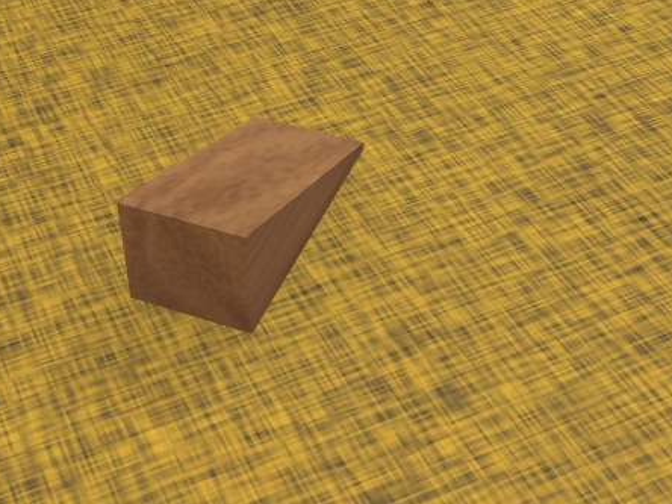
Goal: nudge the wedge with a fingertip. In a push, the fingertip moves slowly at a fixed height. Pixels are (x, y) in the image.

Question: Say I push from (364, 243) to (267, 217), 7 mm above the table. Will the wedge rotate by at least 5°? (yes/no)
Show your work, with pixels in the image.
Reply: In the image, it goes mostly left.
The center of mass is at (235, 213). Projected to the push's height, it's at (236, 227).
The push's line passes above the center of mass.
Pushing left, above the center of mass, turns it counterclockwise.
Answer: yes
